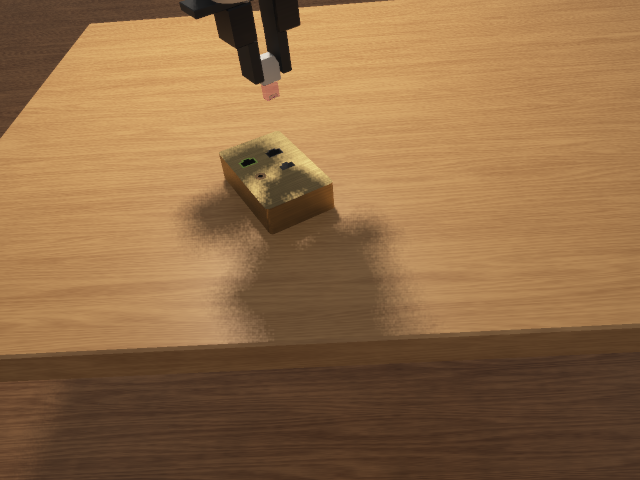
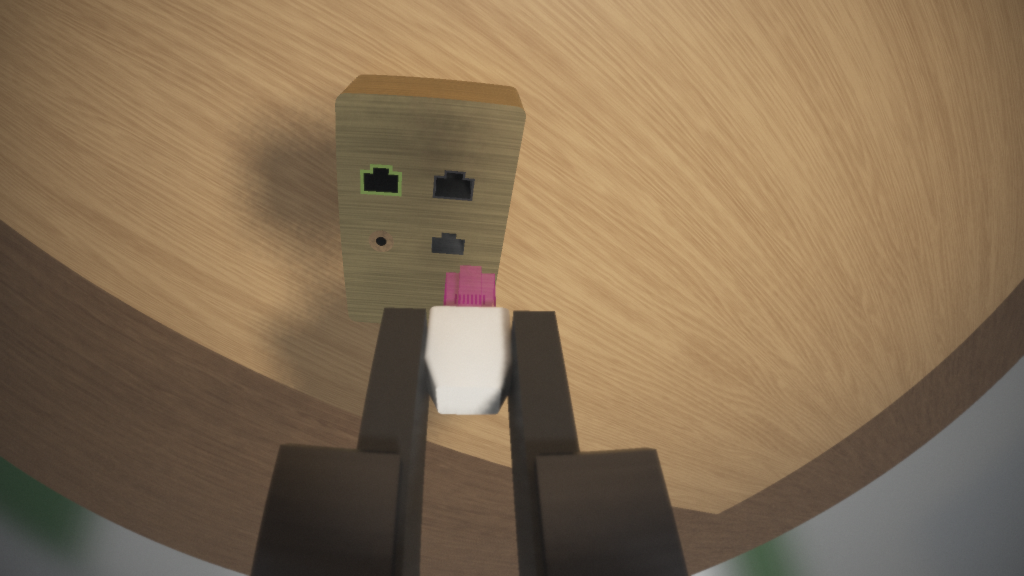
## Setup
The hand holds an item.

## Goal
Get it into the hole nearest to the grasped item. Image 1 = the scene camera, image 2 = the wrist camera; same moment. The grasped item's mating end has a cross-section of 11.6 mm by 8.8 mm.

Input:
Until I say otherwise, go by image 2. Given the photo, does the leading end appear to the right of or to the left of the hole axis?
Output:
Right
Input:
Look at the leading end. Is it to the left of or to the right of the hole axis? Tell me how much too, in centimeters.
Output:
Right, 0.55 cm
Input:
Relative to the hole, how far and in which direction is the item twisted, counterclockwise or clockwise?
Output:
It's twisted 5° counterclockwise.
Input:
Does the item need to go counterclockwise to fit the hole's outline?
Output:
No
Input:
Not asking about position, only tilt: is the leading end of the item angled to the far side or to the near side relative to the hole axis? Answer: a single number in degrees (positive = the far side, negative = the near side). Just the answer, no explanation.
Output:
0
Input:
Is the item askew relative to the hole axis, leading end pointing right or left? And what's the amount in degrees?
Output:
Right, 1 deg
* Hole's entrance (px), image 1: [274, 152]
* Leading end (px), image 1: [271, 97]
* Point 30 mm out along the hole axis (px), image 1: [269, 122]
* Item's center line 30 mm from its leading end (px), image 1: [265, 62]
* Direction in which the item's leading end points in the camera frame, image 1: [0.09, 0.73, 0.68]
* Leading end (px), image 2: [470, 283]
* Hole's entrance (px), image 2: [453, 188]
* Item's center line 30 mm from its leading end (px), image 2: [468, 380]
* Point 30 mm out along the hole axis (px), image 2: [450, 237]
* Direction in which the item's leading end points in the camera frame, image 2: [-0.06, -0.64, 0.76]
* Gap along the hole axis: 5.06 cm
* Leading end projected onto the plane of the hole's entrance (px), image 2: [469, 187]
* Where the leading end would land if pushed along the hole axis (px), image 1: [279, 150]
